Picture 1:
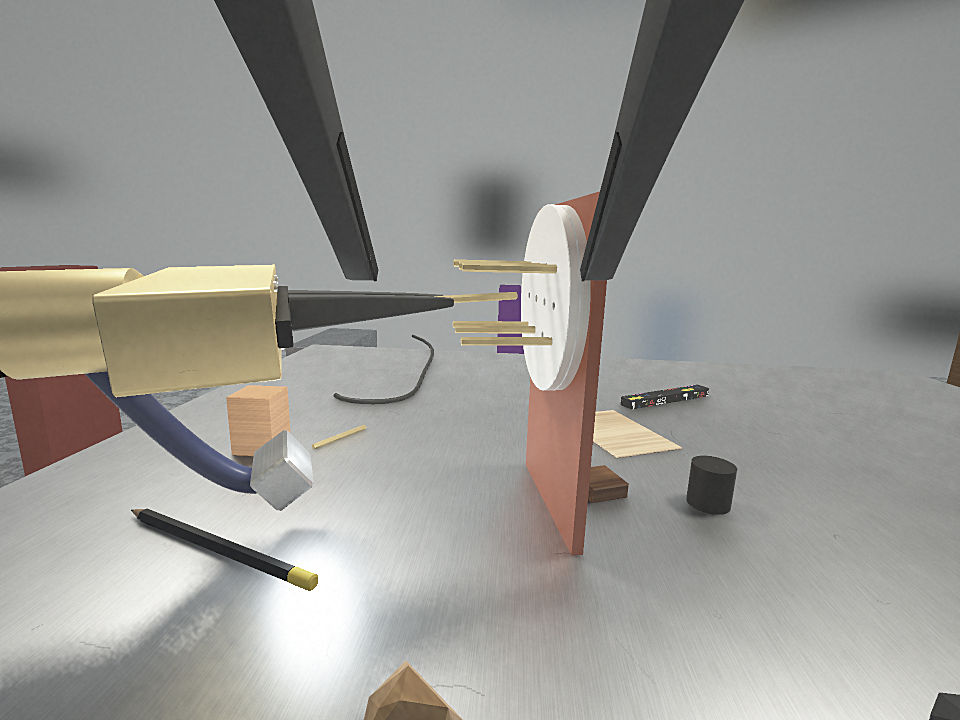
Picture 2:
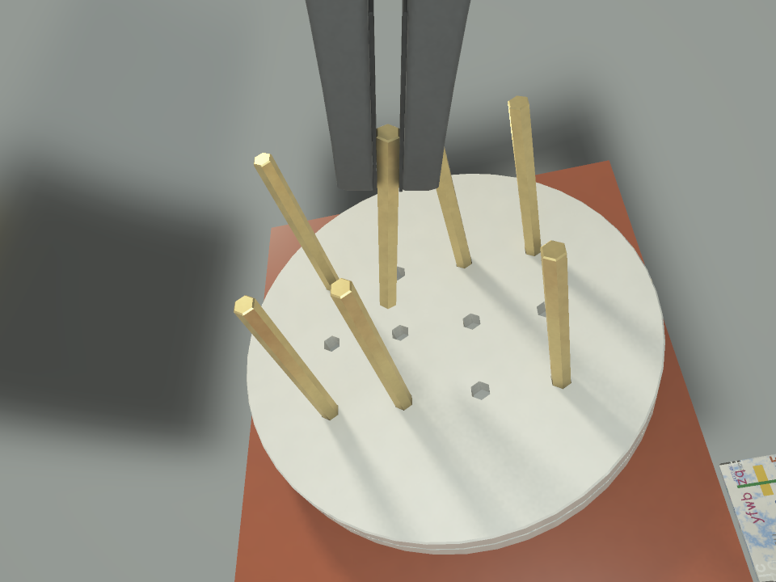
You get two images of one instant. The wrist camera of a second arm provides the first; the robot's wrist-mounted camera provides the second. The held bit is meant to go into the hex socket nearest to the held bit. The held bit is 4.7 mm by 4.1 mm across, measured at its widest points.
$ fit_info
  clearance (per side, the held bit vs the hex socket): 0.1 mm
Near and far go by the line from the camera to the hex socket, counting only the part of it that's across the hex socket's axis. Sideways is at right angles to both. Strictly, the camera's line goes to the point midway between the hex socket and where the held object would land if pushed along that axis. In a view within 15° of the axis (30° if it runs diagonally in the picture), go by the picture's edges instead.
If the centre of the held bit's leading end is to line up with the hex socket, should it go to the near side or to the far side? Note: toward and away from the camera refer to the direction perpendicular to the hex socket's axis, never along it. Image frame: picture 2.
near side
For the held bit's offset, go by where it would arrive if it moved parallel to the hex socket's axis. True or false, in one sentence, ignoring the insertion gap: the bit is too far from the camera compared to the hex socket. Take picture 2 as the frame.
True, it is too far from the camera.
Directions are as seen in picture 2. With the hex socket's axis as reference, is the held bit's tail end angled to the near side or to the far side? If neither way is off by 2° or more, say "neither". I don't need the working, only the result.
near side
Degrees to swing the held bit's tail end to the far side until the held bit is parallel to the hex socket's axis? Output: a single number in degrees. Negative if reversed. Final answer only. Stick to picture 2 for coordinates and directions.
+7
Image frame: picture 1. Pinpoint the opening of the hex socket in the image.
[536, 298]
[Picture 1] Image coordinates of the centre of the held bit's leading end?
[516, 295]
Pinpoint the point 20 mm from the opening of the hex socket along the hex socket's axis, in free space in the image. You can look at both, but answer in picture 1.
[504, 298]
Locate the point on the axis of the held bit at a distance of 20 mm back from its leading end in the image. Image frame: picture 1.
[486, 297]
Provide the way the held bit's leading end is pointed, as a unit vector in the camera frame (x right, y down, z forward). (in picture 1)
[0.93, -0.10, 0.36]
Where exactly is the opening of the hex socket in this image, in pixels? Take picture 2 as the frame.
[400, 332]
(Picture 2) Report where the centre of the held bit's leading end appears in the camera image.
[388, 301]
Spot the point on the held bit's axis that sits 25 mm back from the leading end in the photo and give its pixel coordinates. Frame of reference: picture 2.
[388, 241]
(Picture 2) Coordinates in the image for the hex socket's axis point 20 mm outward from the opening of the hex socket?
[380, 291]
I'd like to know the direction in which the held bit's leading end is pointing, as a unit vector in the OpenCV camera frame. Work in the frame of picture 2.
[0.00, 0.54, 0.84]
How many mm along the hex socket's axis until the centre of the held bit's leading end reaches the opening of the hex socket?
12.9 mm
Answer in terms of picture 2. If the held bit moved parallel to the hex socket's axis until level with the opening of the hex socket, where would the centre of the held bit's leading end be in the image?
[399, 327]
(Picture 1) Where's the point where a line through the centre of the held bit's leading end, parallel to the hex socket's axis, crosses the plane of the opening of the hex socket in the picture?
[536, 295]
